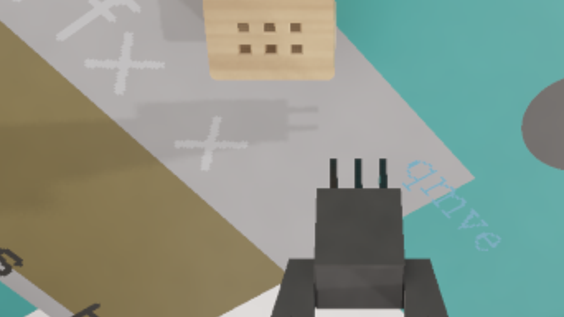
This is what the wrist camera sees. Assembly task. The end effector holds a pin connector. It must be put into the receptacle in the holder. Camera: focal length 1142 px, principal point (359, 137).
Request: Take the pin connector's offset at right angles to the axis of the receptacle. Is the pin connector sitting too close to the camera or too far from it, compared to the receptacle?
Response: Too far

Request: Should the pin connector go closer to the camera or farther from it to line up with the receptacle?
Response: Closer

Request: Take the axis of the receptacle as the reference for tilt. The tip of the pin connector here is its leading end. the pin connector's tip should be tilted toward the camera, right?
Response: yes

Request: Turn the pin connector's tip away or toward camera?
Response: toward

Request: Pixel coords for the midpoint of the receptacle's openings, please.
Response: (270, 39)

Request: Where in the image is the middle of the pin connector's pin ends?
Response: (358, 171)

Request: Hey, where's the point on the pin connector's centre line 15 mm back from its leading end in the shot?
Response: (359, 242)

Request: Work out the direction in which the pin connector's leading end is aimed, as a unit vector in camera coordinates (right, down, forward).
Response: [-0.01, -0.61, 0.79]

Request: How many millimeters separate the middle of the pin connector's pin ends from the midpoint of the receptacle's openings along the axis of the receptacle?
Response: 3 mm

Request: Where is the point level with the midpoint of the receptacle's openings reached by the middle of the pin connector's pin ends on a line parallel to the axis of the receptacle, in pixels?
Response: (358, 157)
